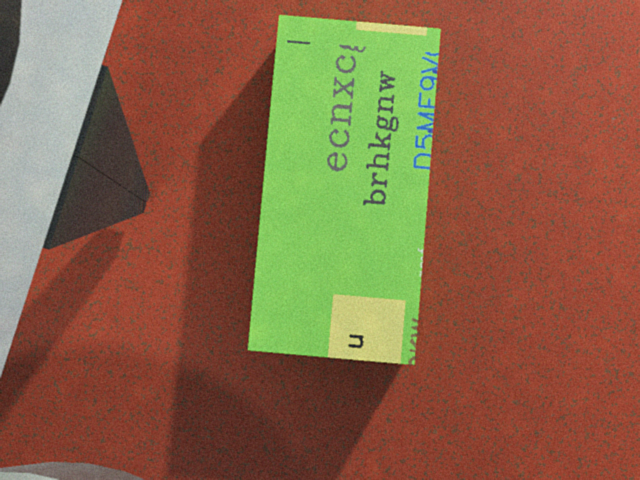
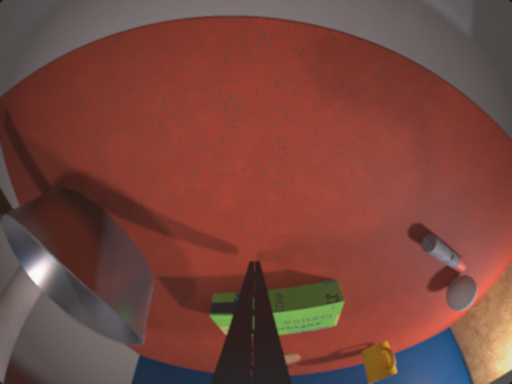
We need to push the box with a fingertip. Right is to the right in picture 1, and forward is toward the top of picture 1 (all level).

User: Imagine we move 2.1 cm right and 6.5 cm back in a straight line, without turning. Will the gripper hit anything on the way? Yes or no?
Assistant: No
